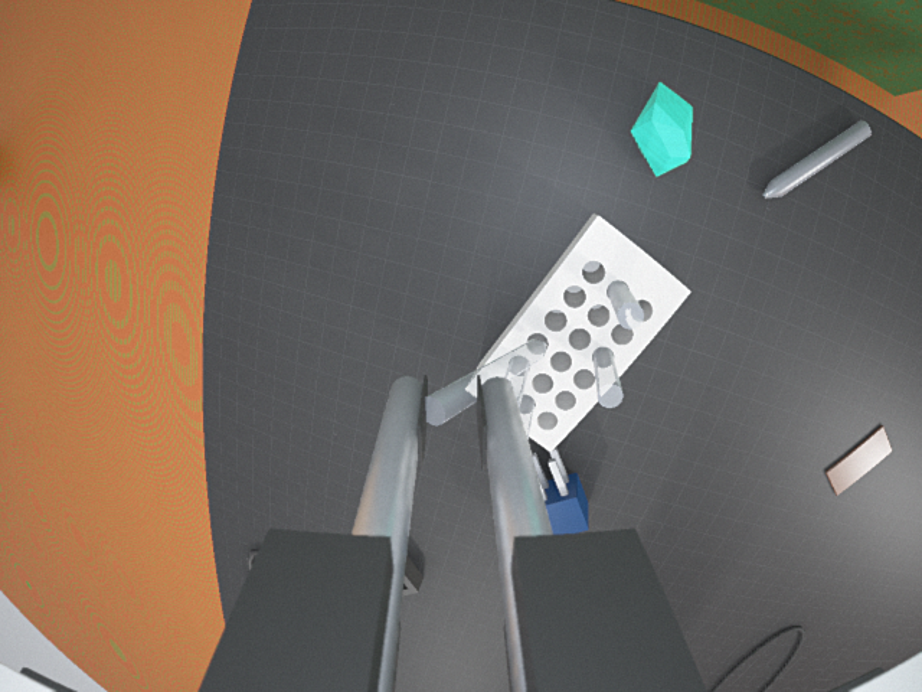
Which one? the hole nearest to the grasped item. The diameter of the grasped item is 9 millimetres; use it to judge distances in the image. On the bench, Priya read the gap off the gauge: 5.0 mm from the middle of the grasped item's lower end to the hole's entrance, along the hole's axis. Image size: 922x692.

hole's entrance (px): [537, 343]
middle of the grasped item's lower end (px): [543, 344]
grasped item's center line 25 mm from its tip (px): [516, 361]
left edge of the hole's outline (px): [526, 341]
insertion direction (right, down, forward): [0.23, -0.30, 0.92]
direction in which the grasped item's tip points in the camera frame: [0.58, -0.26, 0.78]
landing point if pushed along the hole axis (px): [544, 341]
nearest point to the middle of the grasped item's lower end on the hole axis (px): [536, 347]
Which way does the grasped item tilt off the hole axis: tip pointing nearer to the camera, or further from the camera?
nearer
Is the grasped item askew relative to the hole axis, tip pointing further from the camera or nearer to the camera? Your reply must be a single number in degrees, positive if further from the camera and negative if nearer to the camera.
-3.5
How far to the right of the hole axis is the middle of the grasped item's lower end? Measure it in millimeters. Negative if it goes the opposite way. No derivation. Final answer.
2.9
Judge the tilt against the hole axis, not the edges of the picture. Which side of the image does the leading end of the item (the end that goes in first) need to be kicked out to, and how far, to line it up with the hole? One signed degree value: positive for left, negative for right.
21.3°
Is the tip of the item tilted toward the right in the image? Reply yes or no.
yes
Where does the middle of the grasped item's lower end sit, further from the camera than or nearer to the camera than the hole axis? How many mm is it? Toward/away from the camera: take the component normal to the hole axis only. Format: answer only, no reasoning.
1.7 mm nearer
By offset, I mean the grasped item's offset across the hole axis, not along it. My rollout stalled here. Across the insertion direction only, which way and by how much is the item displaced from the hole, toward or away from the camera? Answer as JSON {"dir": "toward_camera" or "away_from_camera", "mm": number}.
{"dir": "toward_camera", "mm": 1.7}
